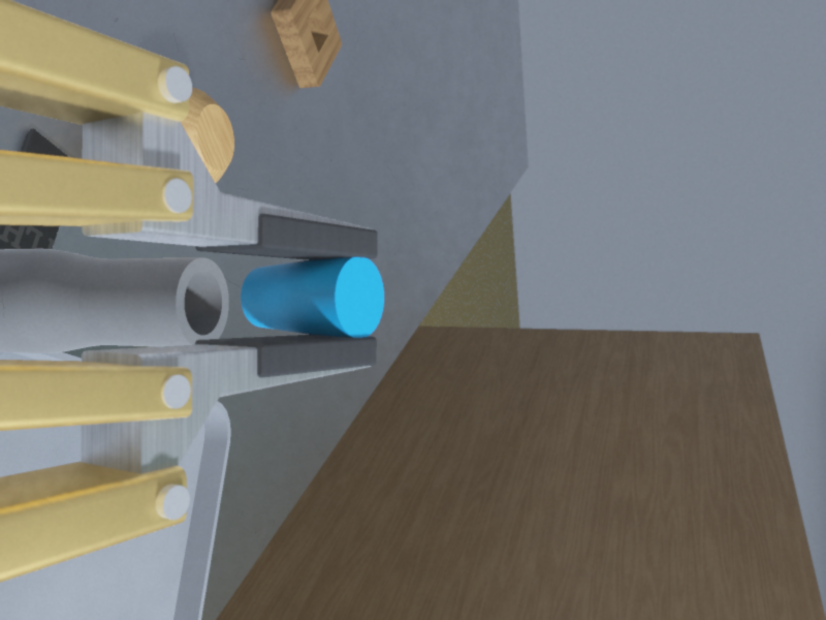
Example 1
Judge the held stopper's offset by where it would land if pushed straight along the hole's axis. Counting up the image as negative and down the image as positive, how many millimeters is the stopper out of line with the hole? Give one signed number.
-1.4 mm
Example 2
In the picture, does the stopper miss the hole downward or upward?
It misses upward in the picture.
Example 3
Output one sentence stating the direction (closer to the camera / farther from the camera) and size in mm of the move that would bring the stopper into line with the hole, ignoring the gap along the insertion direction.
Move it 10.7 mm farther from the camera.
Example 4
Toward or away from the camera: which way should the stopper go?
Away from the camera
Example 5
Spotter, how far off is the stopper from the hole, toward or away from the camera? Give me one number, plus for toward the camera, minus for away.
+10.7 mm
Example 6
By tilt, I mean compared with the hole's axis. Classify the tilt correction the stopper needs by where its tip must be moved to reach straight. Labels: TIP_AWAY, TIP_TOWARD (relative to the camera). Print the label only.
TIP_TOWARD
